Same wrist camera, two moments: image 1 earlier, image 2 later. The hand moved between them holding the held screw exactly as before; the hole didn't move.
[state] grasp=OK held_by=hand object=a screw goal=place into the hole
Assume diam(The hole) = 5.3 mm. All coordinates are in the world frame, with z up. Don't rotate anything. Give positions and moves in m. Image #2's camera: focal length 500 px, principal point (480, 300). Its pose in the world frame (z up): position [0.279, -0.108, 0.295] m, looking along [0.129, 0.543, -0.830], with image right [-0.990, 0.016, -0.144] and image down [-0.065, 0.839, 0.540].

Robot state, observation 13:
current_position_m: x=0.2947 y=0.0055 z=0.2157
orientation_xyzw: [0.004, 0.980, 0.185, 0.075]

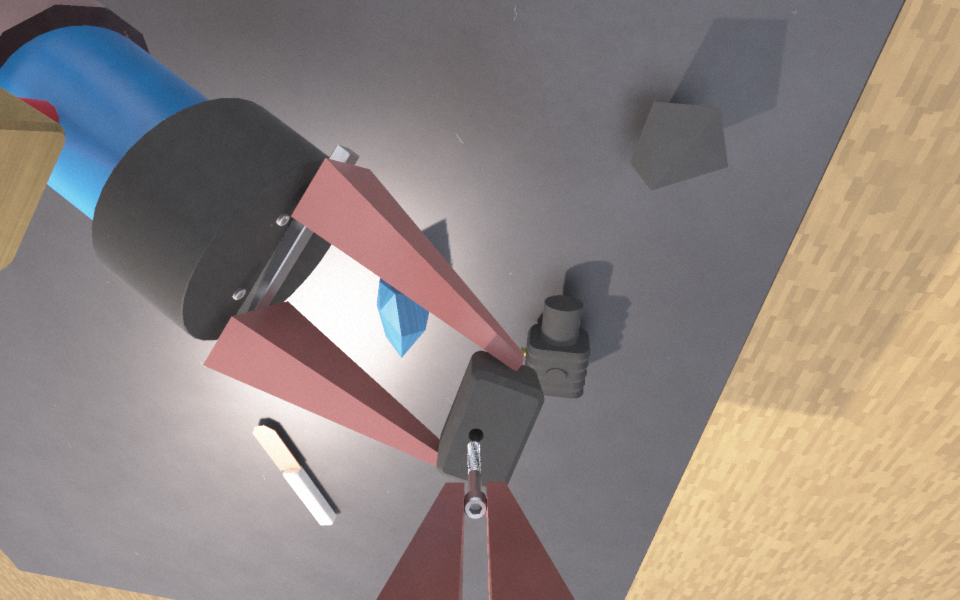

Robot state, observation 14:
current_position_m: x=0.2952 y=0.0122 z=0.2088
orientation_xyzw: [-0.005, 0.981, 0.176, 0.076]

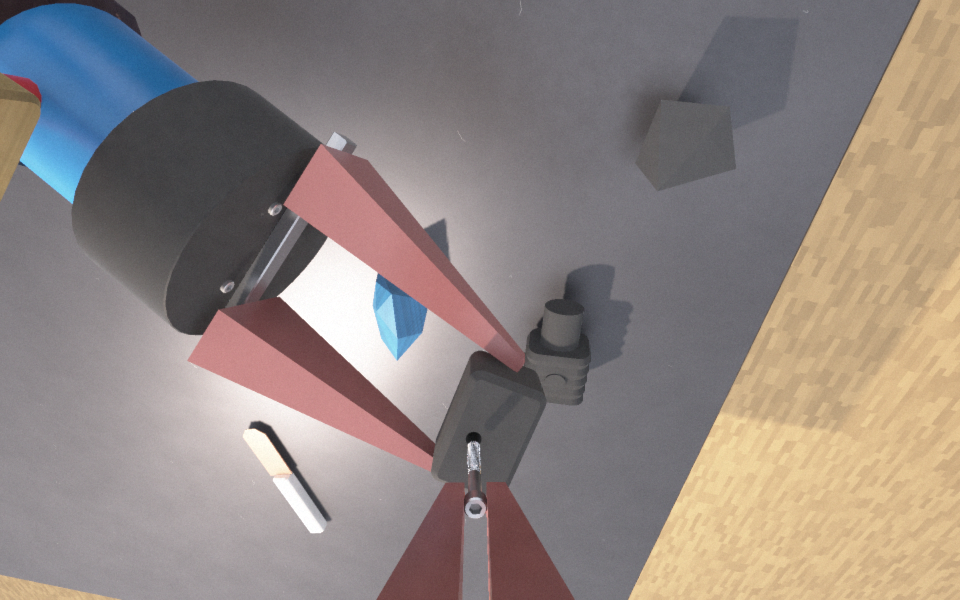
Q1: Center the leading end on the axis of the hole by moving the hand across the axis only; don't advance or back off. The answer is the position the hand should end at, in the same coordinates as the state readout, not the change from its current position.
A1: x=0.2952 y=0.0105 z=0.2081
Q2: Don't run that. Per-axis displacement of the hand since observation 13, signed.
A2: x=0.0005 y=0.0067 z=-0.0069
